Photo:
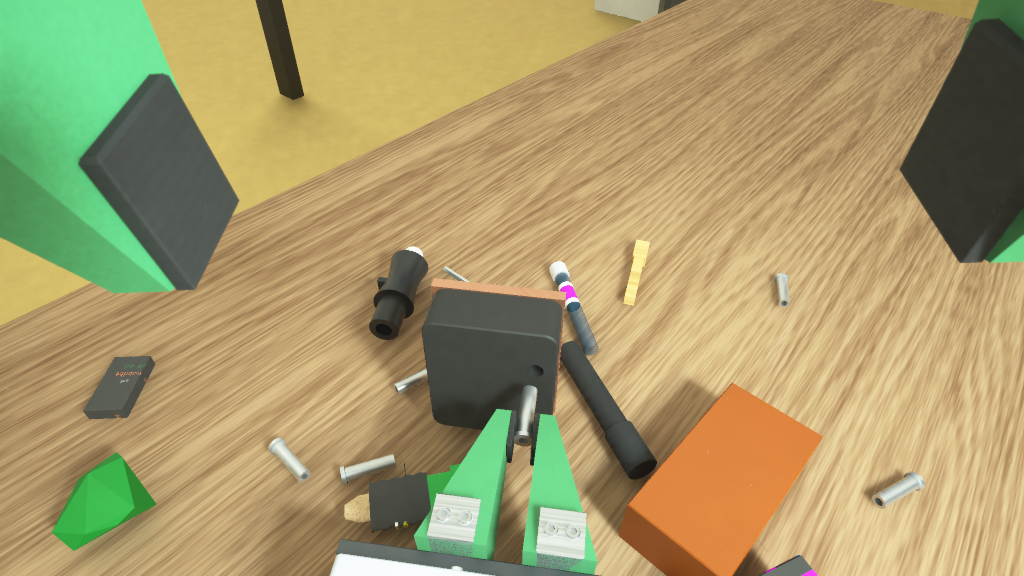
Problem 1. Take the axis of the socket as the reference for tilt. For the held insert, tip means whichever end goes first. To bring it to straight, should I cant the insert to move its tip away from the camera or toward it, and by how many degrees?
Tip away from the camera, 3°
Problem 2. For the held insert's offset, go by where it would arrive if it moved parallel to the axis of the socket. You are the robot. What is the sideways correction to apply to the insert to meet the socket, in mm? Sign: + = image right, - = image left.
+1 mm
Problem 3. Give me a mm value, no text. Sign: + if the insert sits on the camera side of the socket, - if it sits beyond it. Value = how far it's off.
-6
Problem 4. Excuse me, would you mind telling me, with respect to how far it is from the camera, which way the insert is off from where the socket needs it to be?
Too far from the camera
